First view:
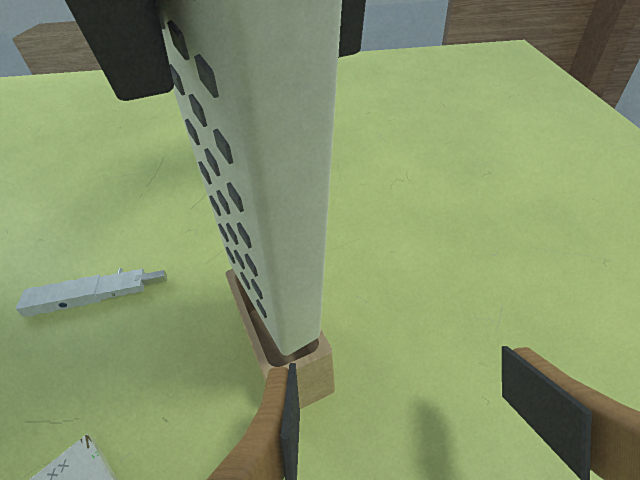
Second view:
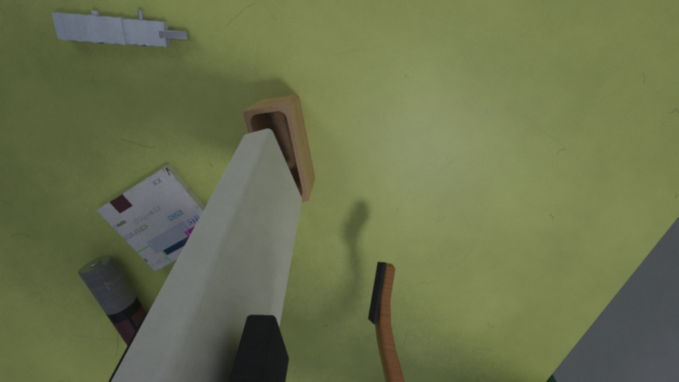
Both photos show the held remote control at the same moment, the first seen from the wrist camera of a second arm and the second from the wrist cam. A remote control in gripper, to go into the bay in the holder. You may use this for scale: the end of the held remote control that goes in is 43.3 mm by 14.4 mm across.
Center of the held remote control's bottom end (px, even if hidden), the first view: (271, 295)
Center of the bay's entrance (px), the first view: (273, 306)
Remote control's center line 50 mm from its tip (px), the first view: (255, 198)
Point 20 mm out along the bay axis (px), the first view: (264, 270)
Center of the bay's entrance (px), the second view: (277, 158)
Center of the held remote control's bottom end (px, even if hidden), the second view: (274, 169)
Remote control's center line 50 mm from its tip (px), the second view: (251, 241)
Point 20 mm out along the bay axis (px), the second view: (268, 172)
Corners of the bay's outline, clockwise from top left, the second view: (248, 115), (285, 110), (303, 197), (271, 201)
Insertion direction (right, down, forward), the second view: [0.04, -0.41, 0.91]
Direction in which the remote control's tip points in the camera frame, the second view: [0.02, -0.59, 0.81]
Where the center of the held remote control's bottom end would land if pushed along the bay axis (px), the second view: (278, 163)
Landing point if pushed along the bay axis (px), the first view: (275, 311)

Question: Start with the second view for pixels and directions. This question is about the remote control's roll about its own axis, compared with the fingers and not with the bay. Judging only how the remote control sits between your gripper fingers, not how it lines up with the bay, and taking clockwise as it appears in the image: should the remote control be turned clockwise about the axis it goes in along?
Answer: Yes

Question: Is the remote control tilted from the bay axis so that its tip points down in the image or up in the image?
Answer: Up

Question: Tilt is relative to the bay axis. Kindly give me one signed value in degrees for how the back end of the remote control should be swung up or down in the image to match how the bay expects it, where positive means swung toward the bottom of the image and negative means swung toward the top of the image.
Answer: -11.7°

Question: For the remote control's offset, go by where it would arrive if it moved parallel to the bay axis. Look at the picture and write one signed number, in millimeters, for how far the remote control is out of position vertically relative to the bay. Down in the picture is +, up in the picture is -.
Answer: +2 mm

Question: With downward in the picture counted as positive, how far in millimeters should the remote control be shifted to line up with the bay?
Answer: -2 mm

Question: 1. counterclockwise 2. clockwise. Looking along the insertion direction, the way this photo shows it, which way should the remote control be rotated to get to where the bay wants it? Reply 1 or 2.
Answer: 2

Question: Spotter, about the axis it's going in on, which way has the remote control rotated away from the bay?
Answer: Counterclockwise

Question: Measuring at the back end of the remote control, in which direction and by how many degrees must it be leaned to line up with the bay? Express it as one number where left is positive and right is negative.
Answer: +1.5°

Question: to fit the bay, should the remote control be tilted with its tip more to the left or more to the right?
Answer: right
